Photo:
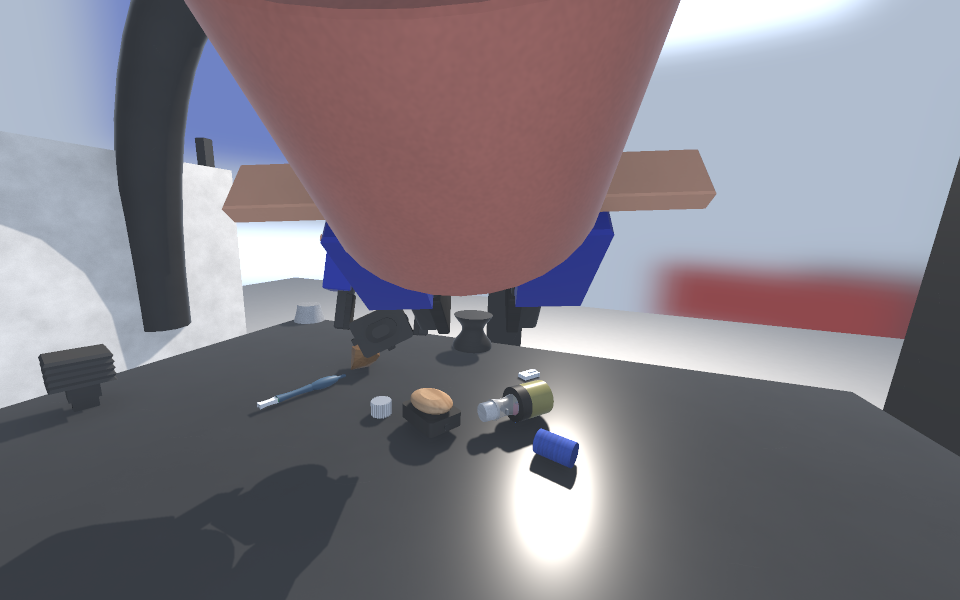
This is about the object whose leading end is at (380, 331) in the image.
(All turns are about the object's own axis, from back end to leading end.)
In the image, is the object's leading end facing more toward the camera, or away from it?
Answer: toward

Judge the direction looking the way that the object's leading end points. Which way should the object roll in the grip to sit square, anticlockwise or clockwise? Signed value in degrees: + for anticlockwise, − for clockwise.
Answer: +31
